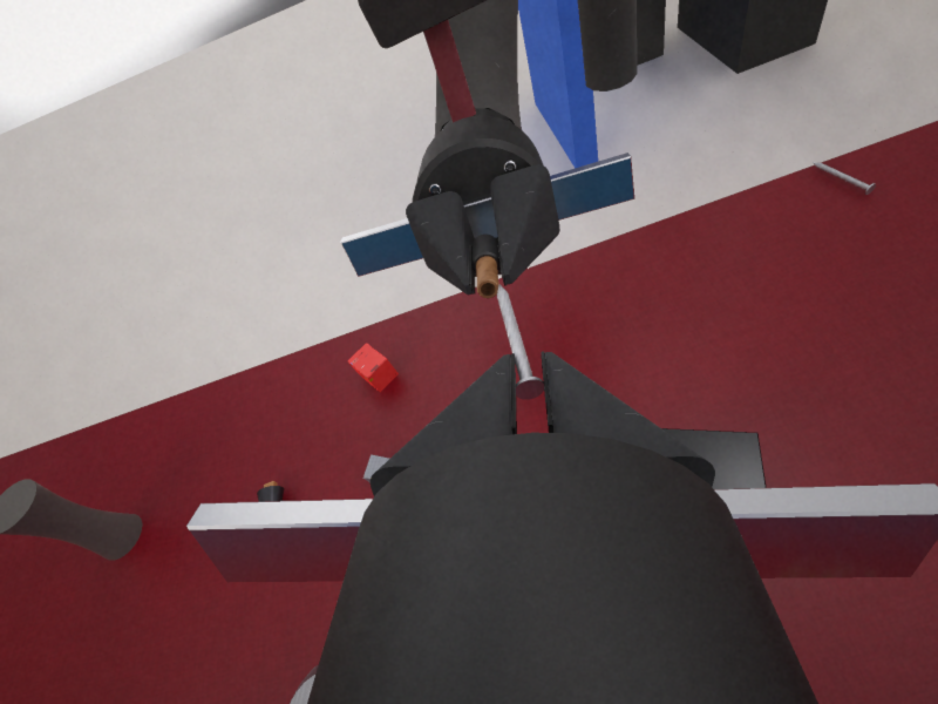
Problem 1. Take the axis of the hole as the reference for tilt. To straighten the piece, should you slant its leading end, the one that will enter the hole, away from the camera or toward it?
away
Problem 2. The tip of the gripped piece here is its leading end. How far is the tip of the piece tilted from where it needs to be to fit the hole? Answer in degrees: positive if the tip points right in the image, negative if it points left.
-6.4°
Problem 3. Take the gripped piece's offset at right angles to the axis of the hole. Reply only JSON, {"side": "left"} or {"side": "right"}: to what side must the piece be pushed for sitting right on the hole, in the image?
{"side": "left"}
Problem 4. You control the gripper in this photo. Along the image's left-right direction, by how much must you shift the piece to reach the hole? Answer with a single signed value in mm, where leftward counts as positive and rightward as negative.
+4.1 mm
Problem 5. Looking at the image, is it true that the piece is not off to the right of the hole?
No
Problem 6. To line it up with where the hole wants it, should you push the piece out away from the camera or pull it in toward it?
Push out
